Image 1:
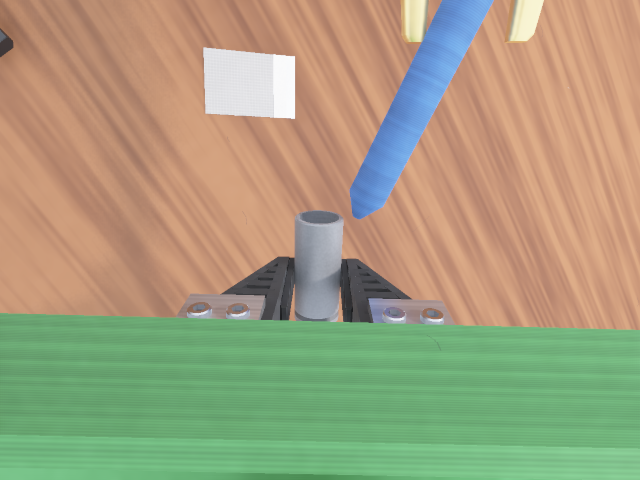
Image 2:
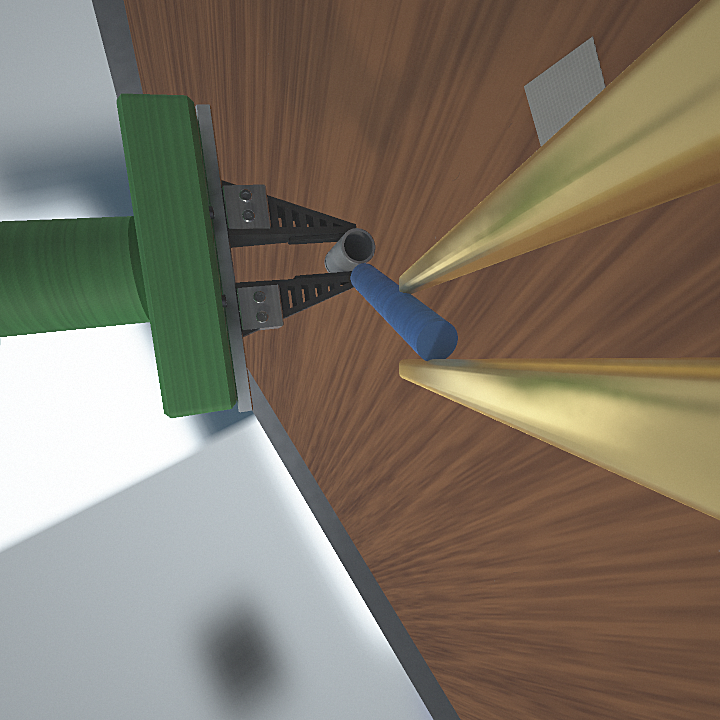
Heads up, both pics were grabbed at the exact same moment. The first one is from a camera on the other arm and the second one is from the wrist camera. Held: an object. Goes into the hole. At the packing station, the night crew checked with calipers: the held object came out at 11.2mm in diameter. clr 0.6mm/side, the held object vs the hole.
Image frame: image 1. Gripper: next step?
Swing the object's back end 22° to the left, pivoting on its tip. Move the object 11.4 mm to the left. Then guide it straight in.
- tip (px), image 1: (356, 217)
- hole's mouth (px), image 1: (319, 217)
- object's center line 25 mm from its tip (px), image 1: (395, 140)
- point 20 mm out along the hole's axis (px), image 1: (321, 151)
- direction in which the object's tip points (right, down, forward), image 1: [-0.40, 0.83, 0.37]
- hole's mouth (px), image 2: (358, 246)
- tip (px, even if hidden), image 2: (360, 273)
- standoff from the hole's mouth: 0.7 mm
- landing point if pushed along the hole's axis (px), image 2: (359, 273)
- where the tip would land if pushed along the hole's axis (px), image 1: (356, 219)
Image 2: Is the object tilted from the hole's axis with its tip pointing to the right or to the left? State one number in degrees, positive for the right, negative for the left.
0
